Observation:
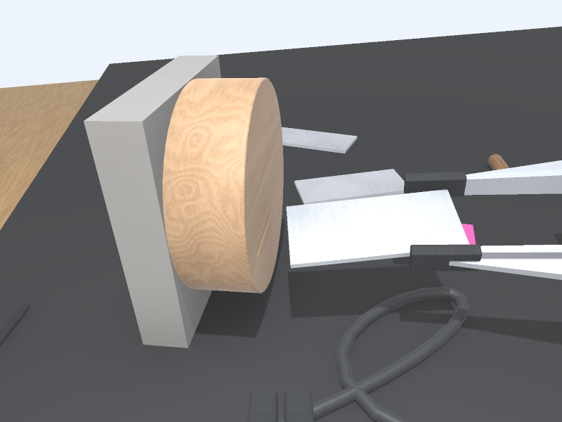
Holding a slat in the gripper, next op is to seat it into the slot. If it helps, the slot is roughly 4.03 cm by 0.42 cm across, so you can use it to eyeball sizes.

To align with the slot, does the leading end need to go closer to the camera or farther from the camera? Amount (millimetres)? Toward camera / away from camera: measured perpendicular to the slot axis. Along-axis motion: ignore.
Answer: Unclear from this view: somewhere between 7.0 mm closer and 5.0 mm farther. I'd look again from closer, or from another side.
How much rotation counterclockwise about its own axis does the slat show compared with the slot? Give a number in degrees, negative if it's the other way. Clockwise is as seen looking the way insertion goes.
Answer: +18
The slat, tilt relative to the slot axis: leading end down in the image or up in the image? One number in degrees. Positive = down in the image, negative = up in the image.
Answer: +8
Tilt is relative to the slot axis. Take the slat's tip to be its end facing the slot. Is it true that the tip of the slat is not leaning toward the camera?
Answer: No
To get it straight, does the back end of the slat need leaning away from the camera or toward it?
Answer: Toward the camera
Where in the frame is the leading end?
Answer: (288, 235)
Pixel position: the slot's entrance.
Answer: (264, 230)
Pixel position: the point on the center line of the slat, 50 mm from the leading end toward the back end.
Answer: (384, 225)
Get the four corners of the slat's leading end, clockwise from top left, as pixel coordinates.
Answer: (286, 206), (286, 210), (290, 268), (290, 264)
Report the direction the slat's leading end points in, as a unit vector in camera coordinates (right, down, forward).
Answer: [-0.99, 0.11, 0.05]
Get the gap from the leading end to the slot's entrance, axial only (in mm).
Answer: 12.8 mm
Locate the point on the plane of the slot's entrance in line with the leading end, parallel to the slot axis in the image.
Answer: (264, 234)
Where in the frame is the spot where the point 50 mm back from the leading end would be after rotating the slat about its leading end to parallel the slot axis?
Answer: (386, 240)
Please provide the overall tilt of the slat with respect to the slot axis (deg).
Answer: 10°
